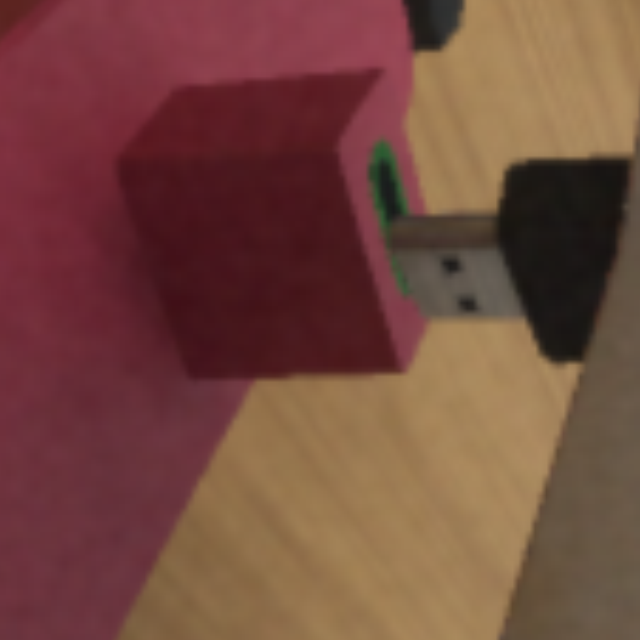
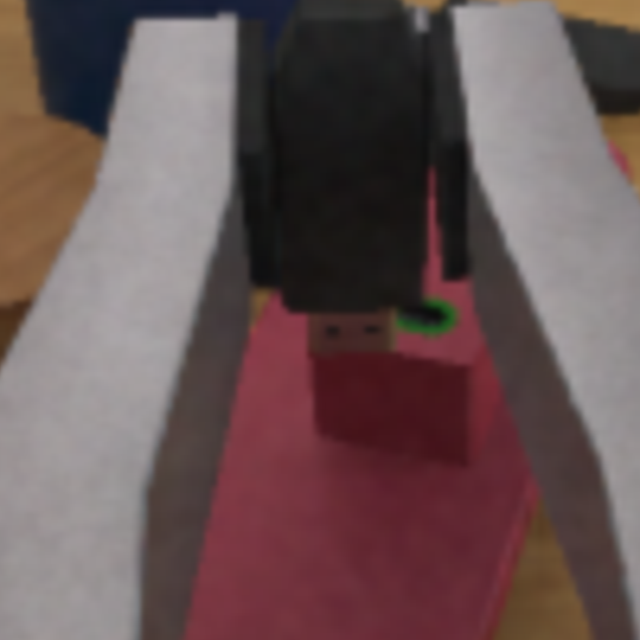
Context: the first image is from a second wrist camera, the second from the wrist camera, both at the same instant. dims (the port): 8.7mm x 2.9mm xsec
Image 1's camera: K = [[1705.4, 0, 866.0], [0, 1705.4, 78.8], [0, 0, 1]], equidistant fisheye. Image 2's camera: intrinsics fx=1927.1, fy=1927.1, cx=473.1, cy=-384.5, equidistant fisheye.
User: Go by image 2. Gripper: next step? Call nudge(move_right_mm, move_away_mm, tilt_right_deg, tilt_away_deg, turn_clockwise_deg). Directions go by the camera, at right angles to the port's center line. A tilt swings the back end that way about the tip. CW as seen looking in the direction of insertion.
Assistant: nudge(5.0, 8.1, -2, 0, 20)
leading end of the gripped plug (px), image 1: (408, 269)
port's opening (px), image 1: (395, 220)
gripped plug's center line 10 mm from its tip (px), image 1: (576, 264)
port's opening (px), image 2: (403, 311)
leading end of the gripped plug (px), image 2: (353, 345)
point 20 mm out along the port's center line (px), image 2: (397, 158)
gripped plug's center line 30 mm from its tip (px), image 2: (351, 98)
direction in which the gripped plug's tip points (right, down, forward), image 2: [-0.03, 0.91, 0.42]
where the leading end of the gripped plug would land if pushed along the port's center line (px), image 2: (355, 374)
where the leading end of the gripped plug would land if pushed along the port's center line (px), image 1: (343, 273)
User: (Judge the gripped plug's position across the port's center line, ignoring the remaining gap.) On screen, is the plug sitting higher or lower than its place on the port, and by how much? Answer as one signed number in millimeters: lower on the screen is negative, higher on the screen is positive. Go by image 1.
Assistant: -3.0 mm
